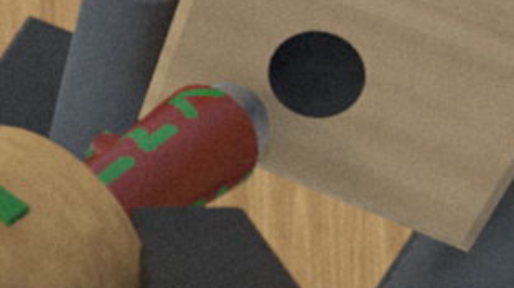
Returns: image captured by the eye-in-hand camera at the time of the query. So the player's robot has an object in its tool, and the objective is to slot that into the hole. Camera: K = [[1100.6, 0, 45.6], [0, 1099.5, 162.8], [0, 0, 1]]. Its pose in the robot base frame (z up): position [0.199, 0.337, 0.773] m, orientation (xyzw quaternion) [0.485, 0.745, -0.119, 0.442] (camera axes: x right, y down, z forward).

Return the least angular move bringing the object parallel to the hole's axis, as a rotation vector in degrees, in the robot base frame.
[-19, -1, 1]
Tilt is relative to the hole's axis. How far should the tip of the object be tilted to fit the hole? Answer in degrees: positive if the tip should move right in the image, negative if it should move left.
-19°
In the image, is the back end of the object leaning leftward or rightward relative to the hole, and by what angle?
Leftward, 19°
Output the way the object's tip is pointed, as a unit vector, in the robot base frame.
[-0.03, -0.22, -0.97]
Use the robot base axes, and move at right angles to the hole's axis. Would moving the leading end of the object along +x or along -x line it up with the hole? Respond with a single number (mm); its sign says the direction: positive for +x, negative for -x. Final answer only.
-6.1
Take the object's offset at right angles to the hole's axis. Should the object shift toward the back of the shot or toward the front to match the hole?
Toward the front
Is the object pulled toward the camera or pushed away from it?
pushed
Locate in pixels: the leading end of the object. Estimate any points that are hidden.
x=234, y=119
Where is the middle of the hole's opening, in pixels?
x=316, y=75
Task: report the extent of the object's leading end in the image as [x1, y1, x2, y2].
[200, 82, 269, 155]
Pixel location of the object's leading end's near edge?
x=245, y=86
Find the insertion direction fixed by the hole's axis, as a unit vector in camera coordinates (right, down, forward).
[0.33, -0.48, 0.81]
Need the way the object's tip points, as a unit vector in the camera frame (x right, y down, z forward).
[0.62, -0.38, 0.69]
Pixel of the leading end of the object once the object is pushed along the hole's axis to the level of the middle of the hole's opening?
x=238, y=110
